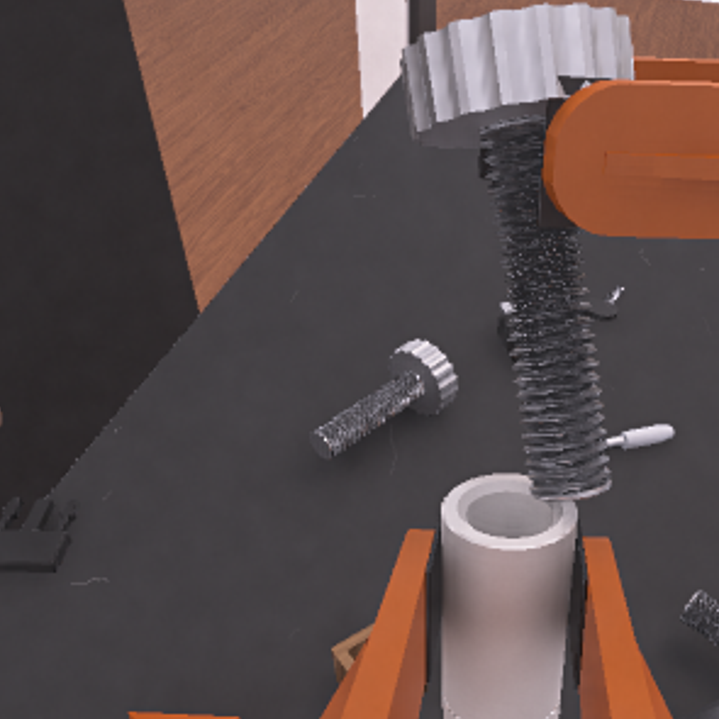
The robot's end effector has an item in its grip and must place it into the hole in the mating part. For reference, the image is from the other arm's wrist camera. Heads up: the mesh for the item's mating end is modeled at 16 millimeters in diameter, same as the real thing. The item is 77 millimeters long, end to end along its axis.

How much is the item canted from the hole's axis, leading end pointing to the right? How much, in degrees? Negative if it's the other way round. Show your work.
Leading end at (571, 490)
50 mm back along its center line: (535, 214)
If it were straight, that would be at (595, 219)
The difference has a component of 59.4 px to the left
At about 6.06 px/mm, that's 59.4 / 6.06 = 9.8 mm
Its back end leans asin(9.8 / 50) = 11° that way, so its leading end points to the right
Answer: 11

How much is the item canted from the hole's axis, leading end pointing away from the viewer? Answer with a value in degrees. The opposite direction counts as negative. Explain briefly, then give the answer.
If it were straight, the item would be seen about 58° from end-on
It's seen about 75° from end-on
Its back end leans 75 - 58 = 17° away from the viewer, so its leading end points toward the viewer
Answer: -17

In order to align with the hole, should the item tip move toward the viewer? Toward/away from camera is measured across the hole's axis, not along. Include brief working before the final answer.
Leading end at (571, 490), hole at (510, 507)
Gap along the axis ≈ 2.7 mm
Pushed straight in, it lands at (570, 502)
Its miss has a component of 9.1 px away from the viewer
Scale that way ≈ 2.87 px/mm
Offset = 9.1 / 2.87 = 3.2 mm
Answer: yes
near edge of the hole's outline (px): (506, 532)
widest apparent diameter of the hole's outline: 88 px
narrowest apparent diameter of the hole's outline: 48 px
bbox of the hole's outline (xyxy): [465, 484, 553, 533]
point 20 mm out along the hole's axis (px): (514, 411)
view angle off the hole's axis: 57 degrees
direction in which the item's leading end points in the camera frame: [0.14, 0.96, 0.24]
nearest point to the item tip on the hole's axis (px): (510, 495)
